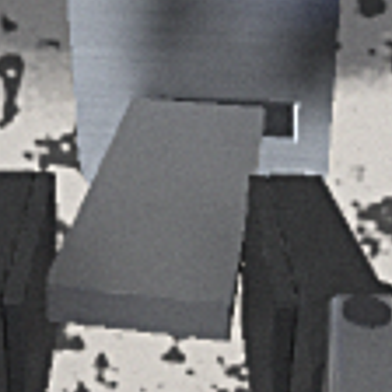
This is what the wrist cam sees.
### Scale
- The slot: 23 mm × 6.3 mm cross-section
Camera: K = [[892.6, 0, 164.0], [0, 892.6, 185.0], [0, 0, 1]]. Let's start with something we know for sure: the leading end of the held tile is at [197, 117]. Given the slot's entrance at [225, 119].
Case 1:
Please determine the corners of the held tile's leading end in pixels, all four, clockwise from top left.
[132, 97], [265, 107], [262, 137], [132, 126]
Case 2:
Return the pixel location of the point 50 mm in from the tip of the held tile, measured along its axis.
[141, 296]
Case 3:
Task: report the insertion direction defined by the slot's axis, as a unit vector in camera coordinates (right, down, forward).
[0.19, -0.45, 0.87]
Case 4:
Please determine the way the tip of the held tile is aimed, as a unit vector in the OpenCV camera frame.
[0.17, -0.50, 0.85]
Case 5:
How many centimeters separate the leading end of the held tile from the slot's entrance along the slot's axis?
0.15 cm
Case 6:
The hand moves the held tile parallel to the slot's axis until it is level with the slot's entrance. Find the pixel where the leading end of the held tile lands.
[199, 113]
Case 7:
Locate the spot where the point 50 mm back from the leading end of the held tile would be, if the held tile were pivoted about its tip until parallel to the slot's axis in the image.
[132, 278]
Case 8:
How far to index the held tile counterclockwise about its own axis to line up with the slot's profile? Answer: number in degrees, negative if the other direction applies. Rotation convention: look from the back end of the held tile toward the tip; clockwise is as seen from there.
2
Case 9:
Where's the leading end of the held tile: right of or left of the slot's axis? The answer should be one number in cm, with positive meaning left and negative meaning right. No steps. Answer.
0.45
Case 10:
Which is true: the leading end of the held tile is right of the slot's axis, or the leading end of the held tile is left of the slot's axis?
left
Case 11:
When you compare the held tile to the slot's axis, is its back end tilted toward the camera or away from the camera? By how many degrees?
away, 2 deg
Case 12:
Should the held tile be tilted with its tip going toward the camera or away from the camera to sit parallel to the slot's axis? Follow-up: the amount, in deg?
away, 2 deg
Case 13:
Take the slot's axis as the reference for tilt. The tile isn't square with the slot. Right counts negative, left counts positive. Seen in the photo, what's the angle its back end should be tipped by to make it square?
2°
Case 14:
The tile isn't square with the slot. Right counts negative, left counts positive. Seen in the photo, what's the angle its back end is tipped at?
-2°
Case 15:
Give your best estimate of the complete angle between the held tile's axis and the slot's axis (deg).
3 deg
